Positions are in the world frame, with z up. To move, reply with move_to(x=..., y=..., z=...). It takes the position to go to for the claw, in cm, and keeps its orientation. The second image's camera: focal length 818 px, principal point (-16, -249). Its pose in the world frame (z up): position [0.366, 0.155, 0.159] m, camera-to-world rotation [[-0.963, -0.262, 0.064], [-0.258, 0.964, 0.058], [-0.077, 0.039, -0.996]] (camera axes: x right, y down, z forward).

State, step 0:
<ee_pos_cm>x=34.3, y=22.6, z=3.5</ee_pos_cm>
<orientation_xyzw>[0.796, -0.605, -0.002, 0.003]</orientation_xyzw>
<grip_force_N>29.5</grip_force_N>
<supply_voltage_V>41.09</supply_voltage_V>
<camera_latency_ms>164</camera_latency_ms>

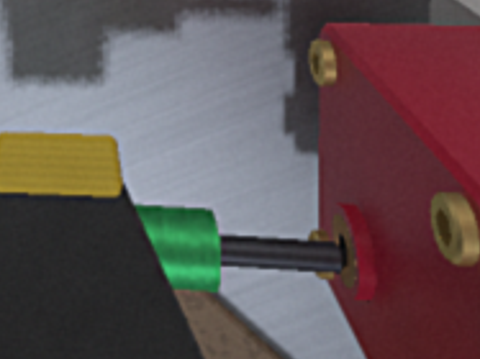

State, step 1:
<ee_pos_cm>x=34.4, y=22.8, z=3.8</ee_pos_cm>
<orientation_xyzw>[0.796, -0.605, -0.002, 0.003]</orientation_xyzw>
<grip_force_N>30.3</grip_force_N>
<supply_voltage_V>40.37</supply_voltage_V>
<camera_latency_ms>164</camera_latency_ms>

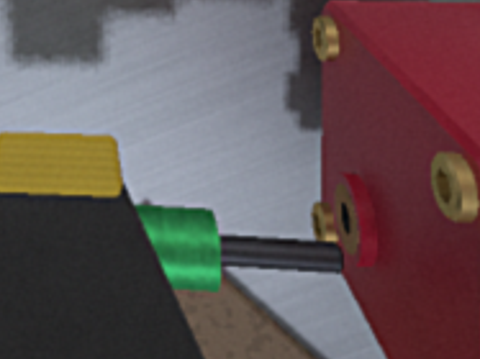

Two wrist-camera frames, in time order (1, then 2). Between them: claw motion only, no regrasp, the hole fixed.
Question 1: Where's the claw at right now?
x=34.4, y=22.8, z=3.8
